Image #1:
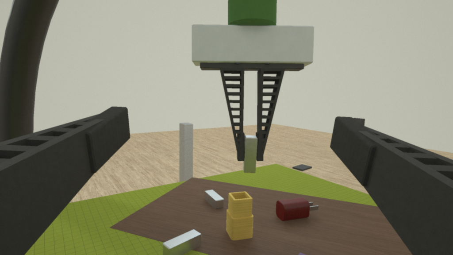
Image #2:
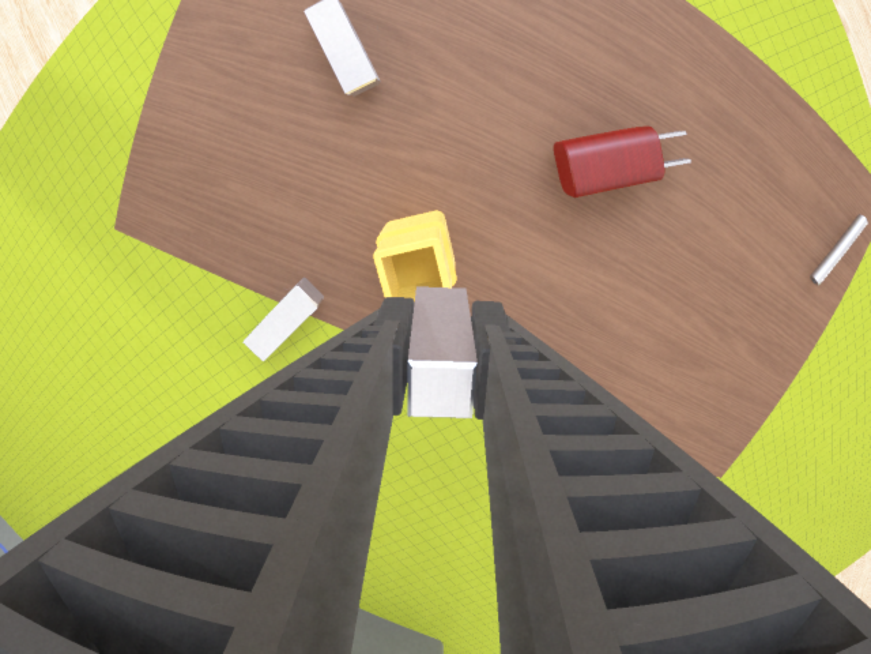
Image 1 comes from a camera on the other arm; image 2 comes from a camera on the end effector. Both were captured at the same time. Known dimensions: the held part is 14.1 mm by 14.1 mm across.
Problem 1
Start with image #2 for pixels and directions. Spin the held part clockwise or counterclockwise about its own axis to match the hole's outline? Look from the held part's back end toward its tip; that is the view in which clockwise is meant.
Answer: counterclockwise
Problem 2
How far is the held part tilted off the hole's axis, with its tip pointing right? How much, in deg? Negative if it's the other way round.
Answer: -1
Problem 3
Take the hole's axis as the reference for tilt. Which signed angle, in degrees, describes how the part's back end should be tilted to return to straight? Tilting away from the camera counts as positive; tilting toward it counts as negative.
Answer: -3°
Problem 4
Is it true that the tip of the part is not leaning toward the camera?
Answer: No
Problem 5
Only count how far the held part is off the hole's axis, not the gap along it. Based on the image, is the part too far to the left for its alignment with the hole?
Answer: No
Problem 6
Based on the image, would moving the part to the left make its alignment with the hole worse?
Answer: No
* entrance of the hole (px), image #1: x=240, y=195
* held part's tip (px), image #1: x=249, y=171
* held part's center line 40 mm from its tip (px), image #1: x=250, y=139
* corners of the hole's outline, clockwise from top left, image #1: x=230, y=193, x=244, y=192, x=250, y=197, x=235, y=199
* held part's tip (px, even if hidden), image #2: x=440, y=309
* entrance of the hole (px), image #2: x=413, y=277
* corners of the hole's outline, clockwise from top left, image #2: x=380, y=257, x=433, y=245, x=445, y=295, x=394, y=306
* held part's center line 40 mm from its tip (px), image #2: x=441, y=383
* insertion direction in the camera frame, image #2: [0.02, -0.39, 0.92]
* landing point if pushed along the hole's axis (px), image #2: x=440, y=277
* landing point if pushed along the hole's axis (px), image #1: x=248, y=195
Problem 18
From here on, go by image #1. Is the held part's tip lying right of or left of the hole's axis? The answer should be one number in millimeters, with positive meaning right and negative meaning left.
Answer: 9.7
